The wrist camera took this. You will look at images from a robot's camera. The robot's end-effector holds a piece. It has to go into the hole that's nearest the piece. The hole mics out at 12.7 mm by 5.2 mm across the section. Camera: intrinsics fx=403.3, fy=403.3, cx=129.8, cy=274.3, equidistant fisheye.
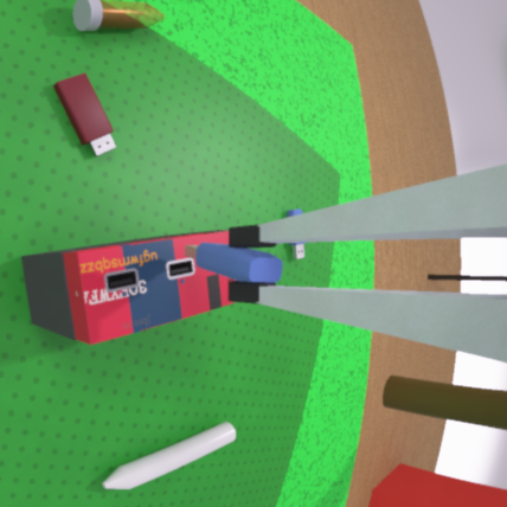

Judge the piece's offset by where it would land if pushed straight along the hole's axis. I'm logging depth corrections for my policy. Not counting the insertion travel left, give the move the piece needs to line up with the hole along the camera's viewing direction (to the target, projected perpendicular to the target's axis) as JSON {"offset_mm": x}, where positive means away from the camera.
{"offset_mm": 1.1}
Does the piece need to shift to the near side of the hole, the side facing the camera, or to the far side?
far
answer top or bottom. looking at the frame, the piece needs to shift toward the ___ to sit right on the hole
bottom
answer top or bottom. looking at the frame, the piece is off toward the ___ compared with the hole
top
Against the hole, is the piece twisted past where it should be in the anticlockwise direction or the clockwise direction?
clockwise
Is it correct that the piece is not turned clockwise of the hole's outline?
No
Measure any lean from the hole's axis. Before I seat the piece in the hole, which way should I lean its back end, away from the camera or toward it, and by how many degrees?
Away from the camera, by 9.6 degrees.
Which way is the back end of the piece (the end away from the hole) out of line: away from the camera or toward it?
Toward it
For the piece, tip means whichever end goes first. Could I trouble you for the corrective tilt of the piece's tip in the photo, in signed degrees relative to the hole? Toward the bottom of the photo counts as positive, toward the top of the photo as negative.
+9.8°
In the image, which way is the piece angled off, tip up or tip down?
Tip up
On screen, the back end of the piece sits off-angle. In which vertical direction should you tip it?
Up
